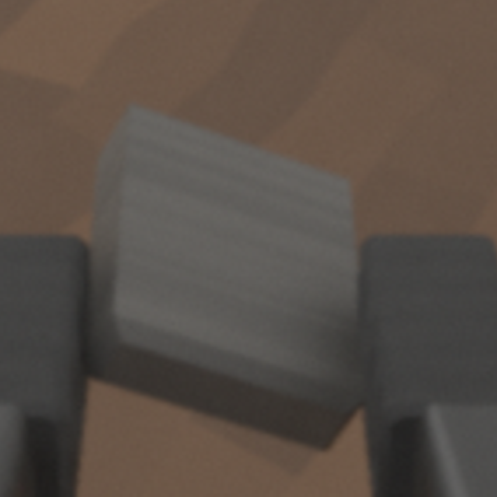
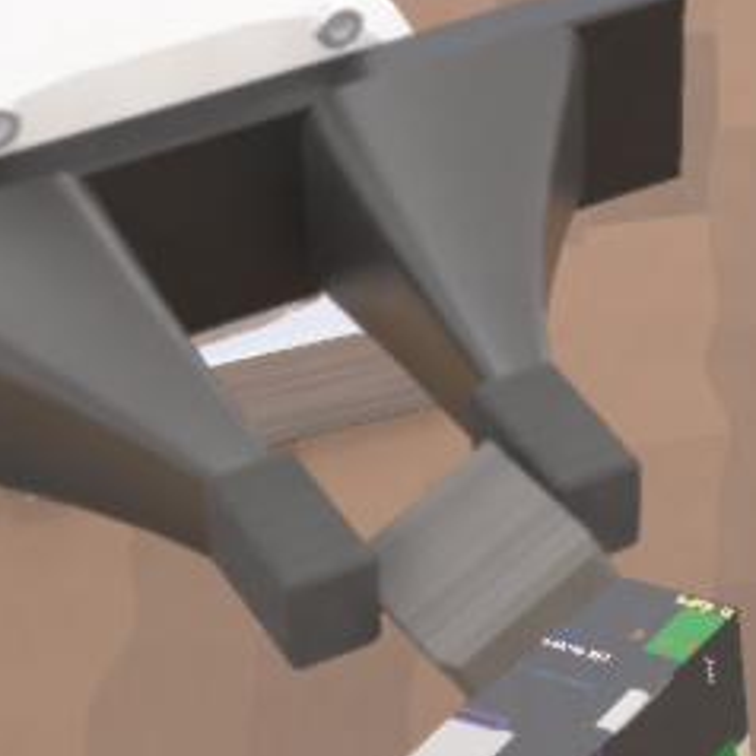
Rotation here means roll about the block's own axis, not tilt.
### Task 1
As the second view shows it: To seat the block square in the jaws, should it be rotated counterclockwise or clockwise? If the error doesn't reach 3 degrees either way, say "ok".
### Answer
clockwise
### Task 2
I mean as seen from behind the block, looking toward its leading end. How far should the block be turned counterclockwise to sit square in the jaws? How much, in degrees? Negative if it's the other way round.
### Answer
25
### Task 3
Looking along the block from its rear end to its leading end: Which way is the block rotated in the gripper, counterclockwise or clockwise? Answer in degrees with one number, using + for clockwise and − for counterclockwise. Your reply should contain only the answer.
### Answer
25
